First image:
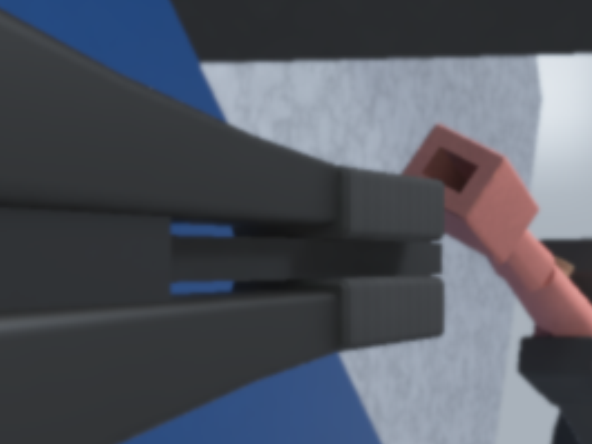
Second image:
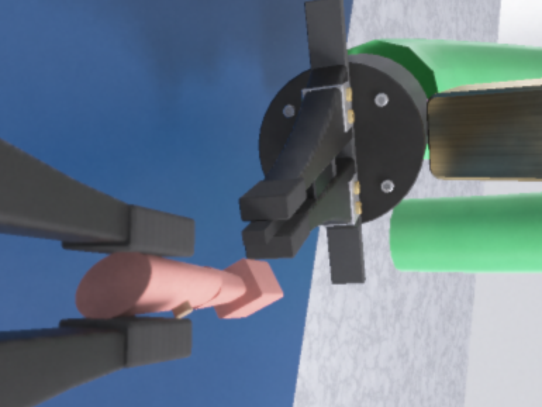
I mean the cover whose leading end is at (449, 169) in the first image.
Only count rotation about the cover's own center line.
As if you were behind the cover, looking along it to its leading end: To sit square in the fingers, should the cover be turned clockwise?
yes

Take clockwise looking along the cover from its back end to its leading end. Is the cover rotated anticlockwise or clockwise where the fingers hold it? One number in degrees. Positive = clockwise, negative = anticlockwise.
-29
